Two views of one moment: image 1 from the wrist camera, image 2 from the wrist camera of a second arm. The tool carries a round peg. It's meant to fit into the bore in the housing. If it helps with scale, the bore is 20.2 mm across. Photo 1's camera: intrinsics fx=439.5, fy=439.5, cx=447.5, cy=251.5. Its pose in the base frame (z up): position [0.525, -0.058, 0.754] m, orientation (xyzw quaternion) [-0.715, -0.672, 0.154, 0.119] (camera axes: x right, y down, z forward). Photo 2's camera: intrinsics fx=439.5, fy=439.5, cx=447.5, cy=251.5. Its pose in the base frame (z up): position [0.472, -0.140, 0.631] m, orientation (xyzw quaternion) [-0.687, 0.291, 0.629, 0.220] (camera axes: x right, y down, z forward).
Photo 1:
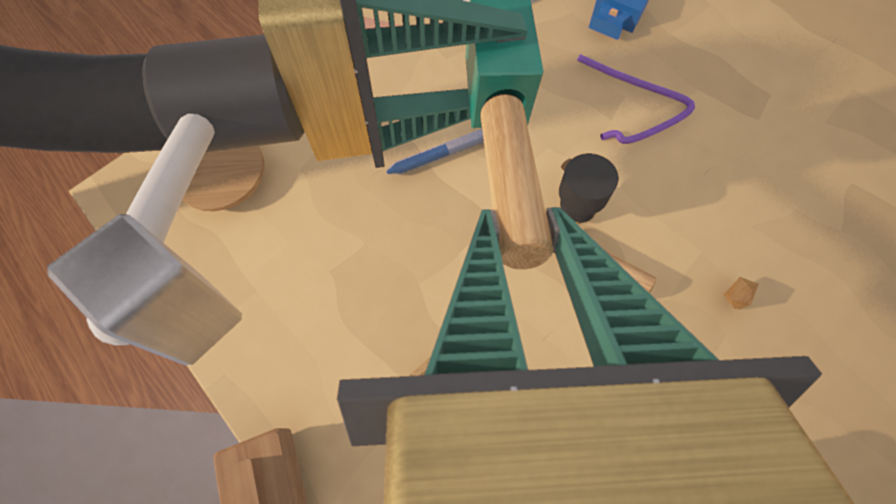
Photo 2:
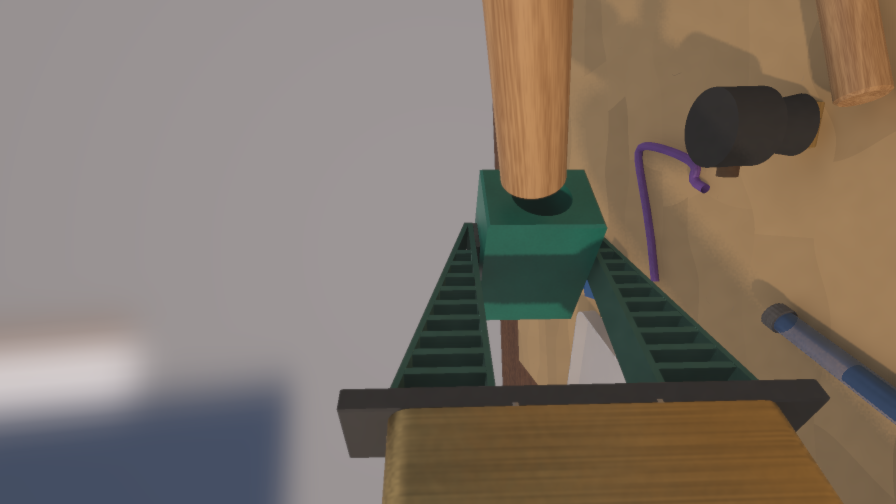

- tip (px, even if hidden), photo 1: (502, 111)
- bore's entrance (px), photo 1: (504, 104)
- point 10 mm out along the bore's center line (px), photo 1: (506, 120)
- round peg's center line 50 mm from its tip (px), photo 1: (515, 191)
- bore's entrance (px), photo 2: (541, 195)
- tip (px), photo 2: (533, 180)
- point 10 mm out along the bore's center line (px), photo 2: (547, 170)
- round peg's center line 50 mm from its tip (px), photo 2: (527, 10)
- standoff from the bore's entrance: 8.6 mm
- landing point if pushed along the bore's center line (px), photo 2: (528, 201)
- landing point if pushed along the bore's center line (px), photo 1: (500, 97)
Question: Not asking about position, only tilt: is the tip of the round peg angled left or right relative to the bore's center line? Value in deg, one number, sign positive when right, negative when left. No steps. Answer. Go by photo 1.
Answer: -1.6
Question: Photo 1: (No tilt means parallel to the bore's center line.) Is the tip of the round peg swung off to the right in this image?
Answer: No.
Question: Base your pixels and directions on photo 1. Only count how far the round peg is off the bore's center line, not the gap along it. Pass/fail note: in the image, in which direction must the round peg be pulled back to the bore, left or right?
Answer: Right
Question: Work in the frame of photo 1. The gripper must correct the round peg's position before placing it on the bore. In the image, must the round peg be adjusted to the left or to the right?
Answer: To the right
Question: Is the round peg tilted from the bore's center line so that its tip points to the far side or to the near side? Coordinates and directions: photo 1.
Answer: far side
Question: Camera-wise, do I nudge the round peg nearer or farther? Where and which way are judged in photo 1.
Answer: farther
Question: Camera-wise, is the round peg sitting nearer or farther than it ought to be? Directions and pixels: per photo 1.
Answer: nearer
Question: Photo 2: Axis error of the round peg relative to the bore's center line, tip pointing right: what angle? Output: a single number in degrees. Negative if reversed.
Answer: 10.1
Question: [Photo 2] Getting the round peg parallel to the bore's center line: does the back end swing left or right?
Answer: right
